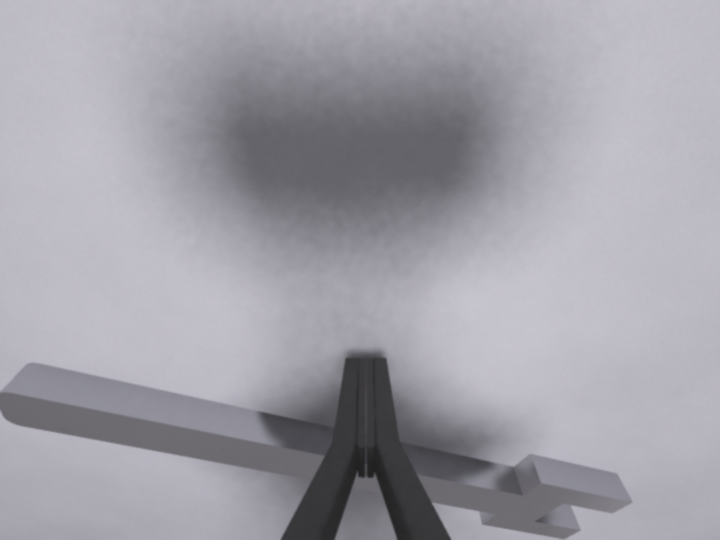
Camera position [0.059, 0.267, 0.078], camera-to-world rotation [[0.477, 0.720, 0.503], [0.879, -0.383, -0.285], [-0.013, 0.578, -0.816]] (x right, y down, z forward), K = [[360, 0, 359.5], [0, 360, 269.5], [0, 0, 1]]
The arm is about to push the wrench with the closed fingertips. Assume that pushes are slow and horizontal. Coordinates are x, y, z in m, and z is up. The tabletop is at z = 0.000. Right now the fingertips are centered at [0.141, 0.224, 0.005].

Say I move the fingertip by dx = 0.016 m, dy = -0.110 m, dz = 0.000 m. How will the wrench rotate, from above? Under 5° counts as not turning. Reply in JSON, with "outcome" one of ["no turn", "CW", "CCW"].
{"outcome": "CCW"}

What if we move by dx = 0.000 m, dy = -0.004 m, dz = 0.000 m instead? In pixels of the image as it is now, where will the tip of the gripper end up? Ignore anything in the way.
[355, 378]
